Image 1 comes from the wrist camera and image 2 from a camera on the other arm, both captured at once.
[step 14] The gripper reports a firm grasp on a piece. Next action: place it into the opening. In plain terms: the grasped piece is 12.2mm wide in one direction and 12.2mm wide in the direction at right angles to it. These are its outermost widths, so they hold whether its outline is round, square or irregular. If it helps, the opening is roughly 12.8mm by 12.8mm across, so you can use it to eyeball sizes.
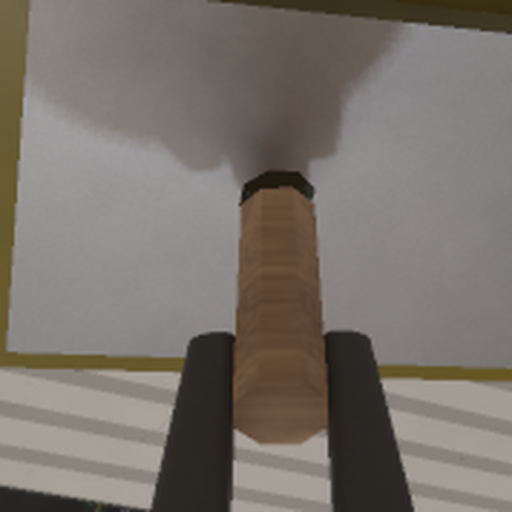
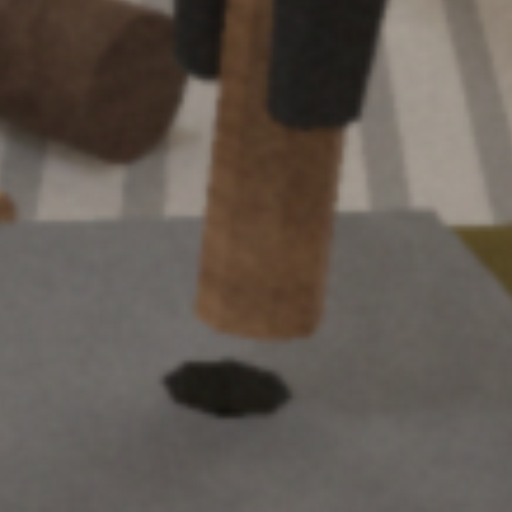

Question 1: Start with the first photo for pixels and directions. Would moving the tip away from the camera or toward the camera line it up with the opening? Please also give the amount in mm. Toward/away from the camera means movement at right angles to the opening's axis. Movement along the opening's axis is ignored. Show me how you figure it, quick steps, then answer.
The first photo: tip at [278, 216], opening at [277, 197]
The second photo: tip at [257, 319], opening at [226, 388]
Let g be the gap along the axis, d the offset away from the first photo's camera, and s the offset to the right in the first photo
s ≈ -0.3 mm
In the first photo it looks 3.0 mm out along the axis: 0.73 g + 0.68 d = 3.0
In the second photo it looks 7.3 mm out along the axis: 0.9 g - 0.26 d - 0.36 s = 7.3
Solving: g = 7.1 mm, d = -3.2 mm
=> away, 3.2 mm

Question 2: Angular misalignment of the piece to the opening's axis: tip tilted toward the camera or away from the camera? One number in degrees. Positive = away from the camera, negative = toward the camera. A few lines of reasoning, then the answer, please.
Tip at [278, 216]
30 mm back along its center line: [280, 379]
If it were straight, that would be at [299, 387]
The difference has a component of 9.5 px toward the camera
At about 4.42 px/mm, that's 9.5 / 4.42 = 2.1 mm
Its back end leans asin(2.1 / 30) = 4° that way, so its tip points away from the camera
=> 4

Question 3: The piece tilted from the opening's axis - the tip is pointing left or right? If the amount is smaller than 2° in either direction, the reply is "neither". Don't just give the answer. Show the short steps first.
Tip at [278, 216]
30 mm back along its center line: [280, 379]
If it were straight, that would be at [299, 387]
The difference has a component of 18.2 px left
At about 7.43 px/mm, that's 18.2 / 7.43 = 2.4 mm
Its back end leans asin(2.4 / 30) = 5° that way, so its tip points right
=> right
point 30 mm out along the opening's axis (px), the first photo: [297, 353]
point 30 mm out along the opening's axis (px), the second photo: [255, 111]
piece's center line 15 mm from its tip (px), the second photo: [274, 177]
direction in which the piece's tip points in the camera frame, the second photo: [-0.11, 0.90, 0.41]
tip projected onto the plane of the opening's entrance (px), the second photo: [251, 381]
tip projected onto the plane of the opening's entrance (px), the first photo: [274, 184]

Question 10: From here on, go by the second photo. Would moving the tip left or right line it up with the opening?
left
